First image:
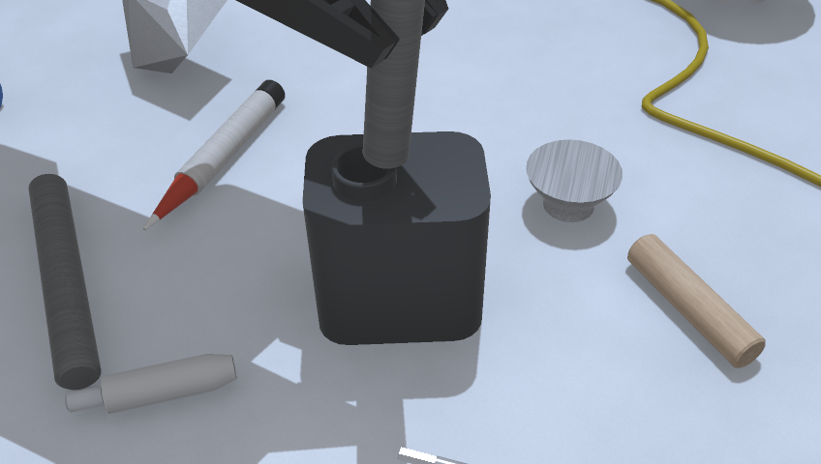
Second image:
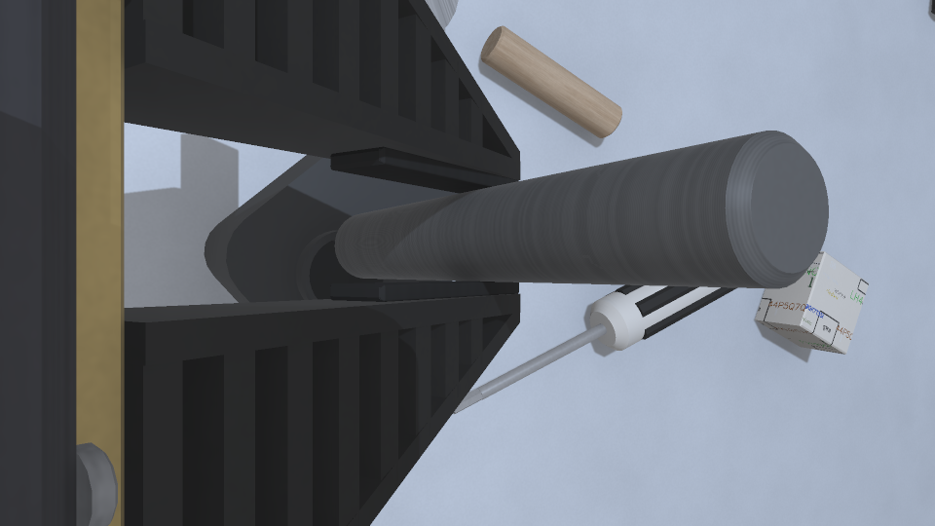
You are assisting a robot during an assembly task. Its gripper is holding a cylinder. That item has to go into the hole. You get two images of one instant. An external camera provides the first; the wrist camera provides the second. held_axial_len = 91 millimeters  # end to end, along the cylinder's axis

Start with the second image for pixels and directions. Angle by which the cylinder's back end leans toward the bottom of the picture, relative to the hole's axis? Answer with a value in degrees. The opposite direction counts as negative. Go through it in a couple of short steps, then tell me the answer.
Tip at (363, 246)
50 mm back along its center line: (504, 233)
If it were straight, that would be at (478, 251)
The difference has a component of 20.9 px toward the top of the picture
At about 7.53 px/mm, that's 20.9 / 7.53 = 2.8 mm
Its back end leans asin(2.8 / 50) = 3° that way, so its tip points toward the bottom of the picture
=> -3
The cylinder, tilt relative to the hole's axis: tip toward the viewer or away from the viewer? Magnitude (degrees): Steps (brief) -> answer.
If it were straight, the cylinder would be seen about 17° from end-on
It's seen about 22° from end-on
Its back end leans 22 - 17 = 5° away from the viewer, so its tip points toward the viewer
=> 5° toward
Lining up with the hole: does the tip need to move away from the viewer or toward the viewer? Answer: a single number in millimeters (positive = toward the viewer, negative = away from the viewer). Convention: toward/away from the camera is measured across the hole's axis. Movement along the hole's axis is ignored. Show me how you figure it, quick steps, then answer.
The second image: tip at (363, 246), hole at (347, 275)
The first image: tip at (385, 156), hole at (363, 164)
Let g be the gap along the axis, d the offset away from the second image's camera, and s the offset downward in the second image
s ≈ -6.1 mm
In the second image it looks 2.0 mm out along the axis: 0.28 g + 0.96 d + 0.08 s = 2.0
In the first image it looks 1.9 mm out along the axis: 0.76 g - 0.49 d - 0.43 s = 1.9
Solving: g = 0.6 mm, d = 2.4 mm
=> 2.4
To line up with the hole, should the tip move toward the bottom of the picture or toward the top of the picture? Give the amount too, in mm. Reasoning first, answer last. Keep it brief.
Tip at (363, 246), hole at (347, 275)
Gap along the axis ≈ 0.6 mm
Pushed straight in, it lands at (362, 246)
Its miss has a component of 30.5 px toward the top of the picture
Scale that way ≈ 4.99 px/mm
Offset = 30.5 / 4.99 = 6.1 mm
=> 6.1 mm down
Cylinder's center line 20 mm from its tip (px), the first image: (390, 98)
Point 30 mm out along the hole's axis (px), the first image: (357, 74)
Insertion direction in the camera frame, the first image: [0.01, 0.71, 0.71]
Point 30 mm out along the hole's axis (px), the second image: (400, 285)
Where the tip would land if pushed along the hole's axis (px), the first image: (385, 158)
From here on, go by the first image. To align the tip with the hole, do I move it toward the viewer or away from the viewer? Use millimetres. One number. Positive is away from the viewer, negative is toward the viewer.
-2.3
